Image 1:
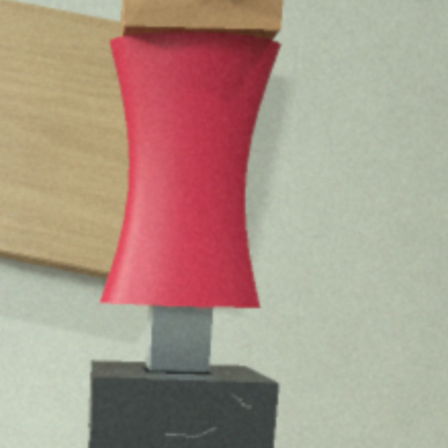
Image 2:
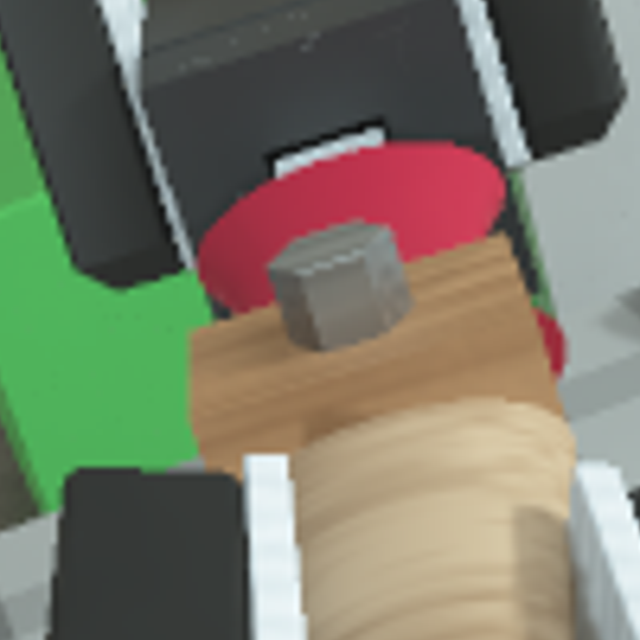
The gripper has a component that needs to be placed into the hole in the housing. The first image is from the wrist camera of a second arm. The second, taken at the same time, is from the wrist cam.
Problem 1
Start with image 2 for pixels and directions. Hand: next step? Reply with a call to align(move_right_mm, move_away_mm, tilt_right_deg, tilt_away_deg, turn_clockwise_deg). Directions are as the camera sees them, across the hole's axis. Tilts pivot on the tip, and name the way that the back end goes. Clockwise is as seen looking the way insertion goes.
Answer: align(0.0, 0.0, 0, 0, 0)
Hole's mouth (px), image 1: [176, 370]
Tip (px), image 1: [176, 368]
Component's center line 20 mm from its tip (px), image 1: [188, 151]
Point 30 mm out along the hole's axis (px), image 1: [196, 36]
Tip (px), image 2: [342, 194]
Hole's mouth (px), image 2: [342, 193]
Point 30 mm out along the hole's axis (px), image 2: [379, 399]
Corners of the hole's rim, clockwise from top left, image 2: [263, 154], [385, 115], [420, 231], [300, 269]
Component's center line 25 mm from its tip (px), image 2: [374, 360]
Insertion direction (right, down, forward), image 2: [0.02, -0.39, 0.92]
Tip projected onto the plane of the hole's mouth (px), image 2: [342, 193]
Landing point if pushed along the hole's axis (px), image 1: [176, 370]
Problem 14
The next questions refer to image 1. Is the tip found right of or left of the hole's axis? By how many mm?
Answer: 0 mm
